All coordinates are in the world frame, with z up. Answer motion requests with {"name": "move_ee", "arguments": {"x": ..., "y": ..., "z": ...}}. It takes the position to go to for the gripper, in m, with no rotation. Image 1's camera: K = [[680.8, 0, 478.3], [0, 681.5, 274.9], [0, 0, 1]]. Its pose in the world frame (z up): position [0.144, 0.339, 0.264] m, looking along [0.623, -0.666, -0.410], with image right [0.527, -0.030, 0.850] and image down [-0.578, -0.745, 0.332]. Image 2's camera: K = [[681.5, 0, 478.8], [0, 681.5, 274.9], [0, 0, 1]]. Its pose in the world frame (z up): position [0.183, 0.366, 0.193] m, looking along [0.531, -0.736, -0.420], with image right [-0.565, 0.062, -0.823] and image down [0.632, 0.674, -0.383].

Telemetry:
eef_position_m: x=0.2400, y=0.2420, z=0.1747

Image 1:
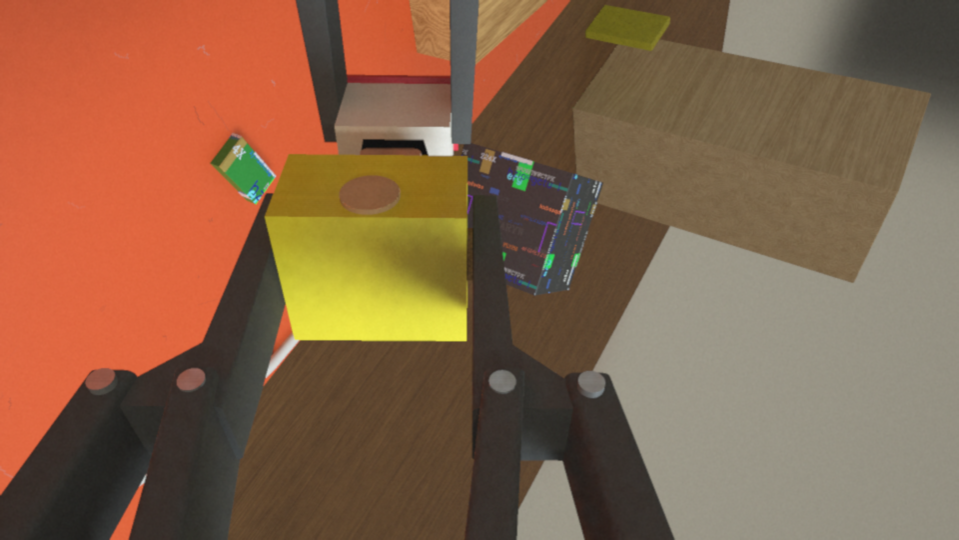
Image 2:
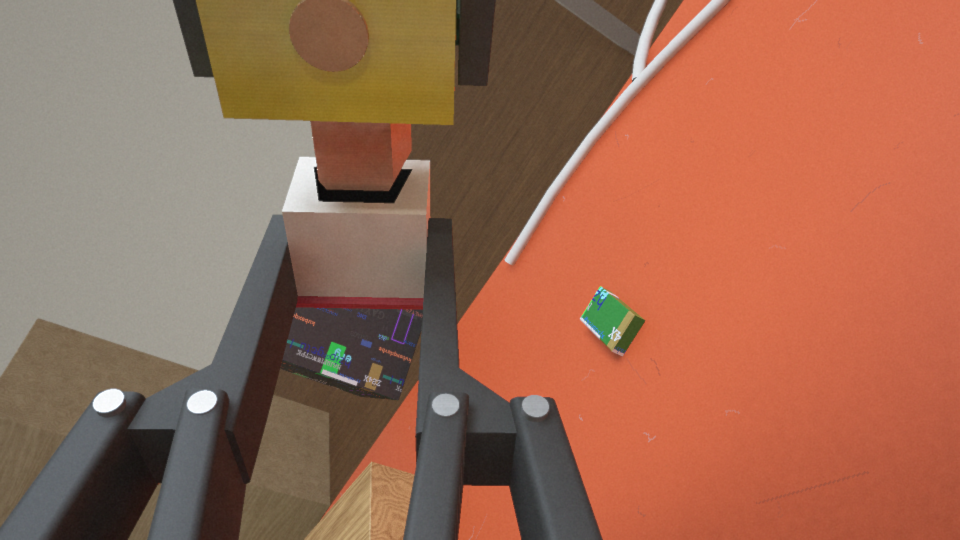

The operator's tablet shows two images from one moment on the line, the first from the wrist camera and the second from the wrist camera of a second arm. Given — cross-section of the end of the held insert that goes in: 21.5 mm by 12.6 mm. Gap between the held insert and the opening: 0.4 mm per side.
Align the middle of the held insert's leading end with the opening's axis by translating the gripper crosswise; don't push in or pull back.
{"name": "move_ee", "arguments": {"x": 0.2402, "y": 0.2421, "z": 0.1750}}
